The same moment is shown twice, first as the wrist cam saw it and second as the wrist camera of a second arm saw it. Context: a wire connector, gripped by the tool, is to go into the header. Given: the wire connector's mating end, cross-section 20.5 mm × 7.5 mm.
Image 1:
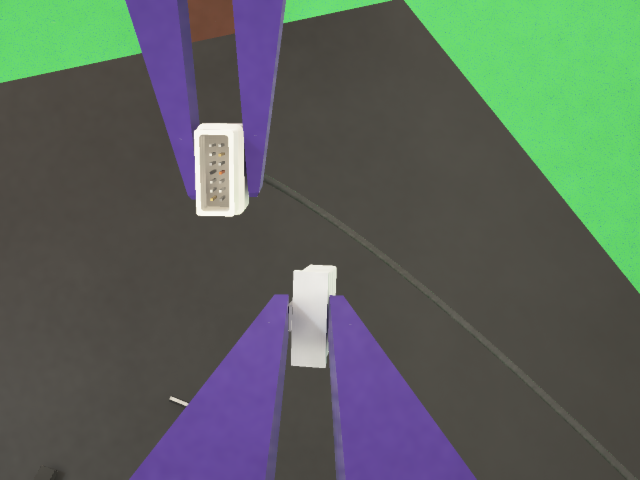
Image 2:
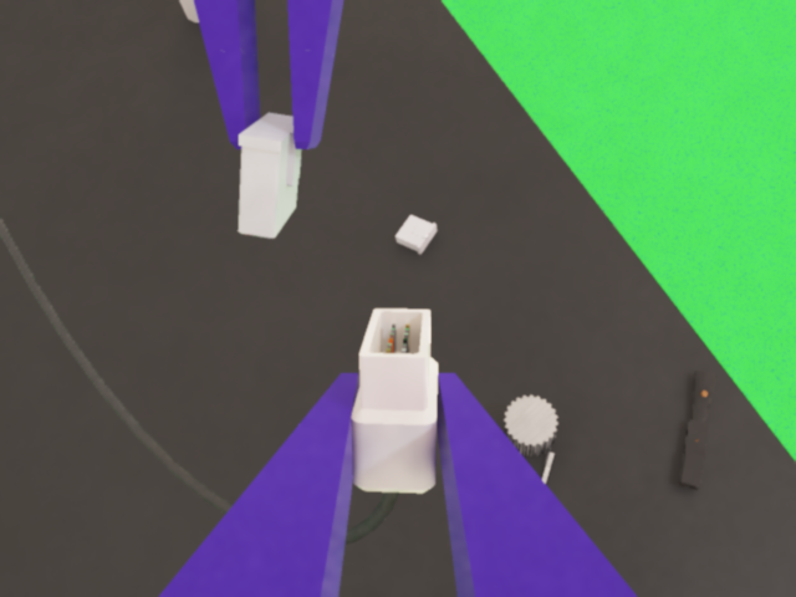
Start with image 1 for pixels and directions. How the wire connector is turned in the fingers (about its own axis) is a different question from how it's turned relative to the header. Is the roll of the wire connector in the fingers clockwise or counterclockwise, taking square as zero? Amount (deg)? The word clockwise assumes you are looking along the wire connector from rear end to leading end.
Clockwise, 1°
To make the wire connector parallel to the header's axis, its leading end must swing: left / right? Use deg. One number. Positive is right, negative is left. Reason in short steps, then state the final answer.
Leading end at [321, 303]
20 mm back along its center line: [309, 319]
If it were straight, that would be at [322, 333]
The difference has a component of 13.5 px left
At about 4.37 px/mm, that's 13.5 / 4.37 = 3.1 mm
Its rear end leans asin(3.1 / 20) = 9° that way, so its leading end points right
Answer: -9
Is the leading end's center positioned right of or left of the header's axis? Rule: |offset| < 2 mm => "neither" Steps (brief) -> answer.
Leading end at [321, 303], header at [214, 173]
Gap along the axis ≈ 12.9 mm
Pushed straight in, it lands at [320, 288]
Its miss has a component of 103.5 px right
Scale that way ≈ 3.55 px/mm
Offset = 103.5 / 3.55 = 29.2 mm
Answer: Right
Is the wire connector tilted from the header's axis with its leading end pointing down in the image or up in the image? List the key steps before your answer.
Leading end at [321, 303]
20 mm back along its center line: [309, 319]
If it were straight, that would be at [322, 333]
The difference has a component of 12.7 px up in the image
At about 4.1 px/mm, that's 12.7 / 4.1 = 3.1 mm
Its rear end leans asin(3.1 / 20) = 9° that way, so its leading end points down in the image
Answer: Down
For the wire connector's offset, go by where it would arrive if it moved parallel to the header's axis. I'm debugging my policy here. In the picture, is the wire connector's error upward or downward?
Downward
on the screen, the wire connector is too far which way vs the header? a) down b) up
a
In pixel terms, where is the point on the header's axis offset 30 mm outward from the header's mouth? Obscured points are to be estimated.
[190, 188]
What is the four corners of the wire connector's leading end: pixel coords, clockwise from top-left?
[308, 264], [336, 265], [334, 342], [306, 340]
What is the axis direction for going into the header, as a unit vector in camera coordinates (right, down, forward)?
[-0.01, -0.23, 0.97]
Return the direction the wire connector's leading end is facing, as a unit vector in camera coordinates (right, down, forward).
[0.14, -0.07, 0.99]
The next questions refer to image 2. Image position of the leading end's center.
[268, 219]
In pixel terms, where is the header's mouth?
[398, 330]
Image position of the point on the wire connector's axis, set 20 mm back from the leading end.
[274, 126]
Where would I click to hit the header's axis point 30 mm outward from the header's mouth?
[397, 151]
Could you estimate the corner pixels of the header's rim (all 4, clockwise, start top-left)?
[380, 311], [423, 311], [419, 354], [368, 353]
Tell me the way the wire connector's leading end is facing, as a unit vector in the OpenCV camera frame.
[-0.14, 0.88, 0.44]
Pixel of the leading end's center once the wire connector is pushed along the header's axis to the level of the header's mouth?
[272, 277]
